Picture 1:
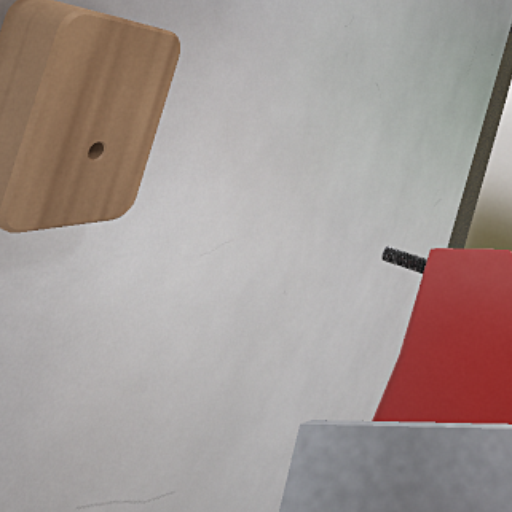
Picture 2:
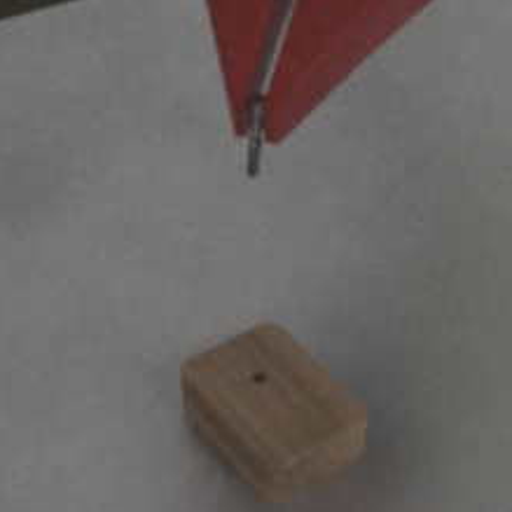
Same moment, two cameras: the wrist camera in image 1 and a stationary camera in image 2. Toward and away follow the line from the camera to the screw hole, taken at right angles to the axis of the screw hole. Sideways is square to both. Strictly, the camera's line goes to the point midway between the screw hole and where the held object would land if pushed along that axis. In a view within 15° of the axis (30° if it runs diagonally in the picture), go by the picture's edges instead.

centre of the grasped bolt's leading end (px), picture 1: (385, 253)
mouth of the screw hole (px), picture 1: (97, 151)
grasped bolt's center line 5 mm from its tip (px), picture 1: (408, 260)
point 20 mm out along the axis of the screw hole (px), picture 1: (167, 176)
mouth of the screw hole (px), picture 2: (257, 376)
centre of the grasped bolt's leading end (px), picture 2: (252, 173)
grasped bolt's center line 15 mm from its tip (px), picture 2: (256, 122)
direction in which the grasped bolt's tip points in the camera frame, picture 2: [-0.11, 0.69, 0.71]
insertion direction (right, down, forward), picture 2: [-0.04, 0.69, 0.72]
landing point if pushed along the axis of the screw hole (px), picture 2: (252, 378)
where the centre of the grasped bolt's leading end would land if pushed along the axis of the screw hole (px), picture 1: (102, 152)

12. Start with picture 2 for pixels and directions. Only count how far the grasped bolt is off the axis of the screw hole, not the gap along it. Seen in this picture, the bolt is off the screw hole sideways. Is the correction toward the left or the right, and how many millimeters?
Toward the right, 1.4 mm

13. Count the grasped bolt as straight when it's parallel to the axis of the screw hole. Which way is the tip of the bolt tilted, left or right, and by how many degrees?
Left, 4 degrees

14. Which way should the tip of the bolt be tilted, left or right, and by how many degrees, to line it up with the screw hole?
Right, 4 degrees

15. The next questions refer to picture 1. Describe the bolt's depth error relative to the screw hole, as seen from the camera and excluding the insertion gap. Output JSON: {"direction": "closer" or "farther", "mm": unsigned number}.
{"direction": "farther", "mm": 1.6}

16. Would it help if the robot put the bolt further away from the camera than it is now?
No
